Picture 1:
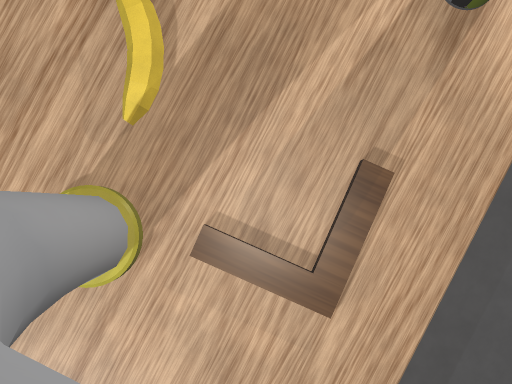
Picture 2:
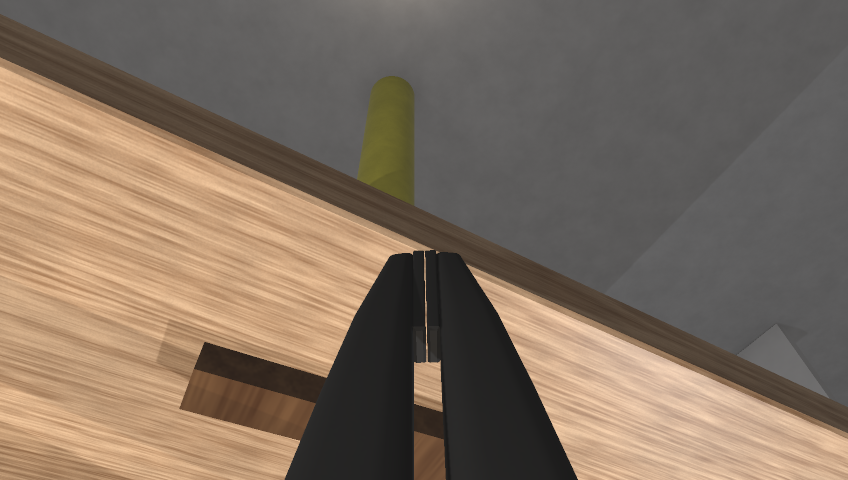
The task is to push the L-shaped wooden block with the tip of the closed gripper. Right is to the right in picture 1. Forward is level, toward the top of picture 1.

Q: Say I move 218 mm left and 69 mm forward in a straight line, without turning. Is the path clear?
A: Yes.
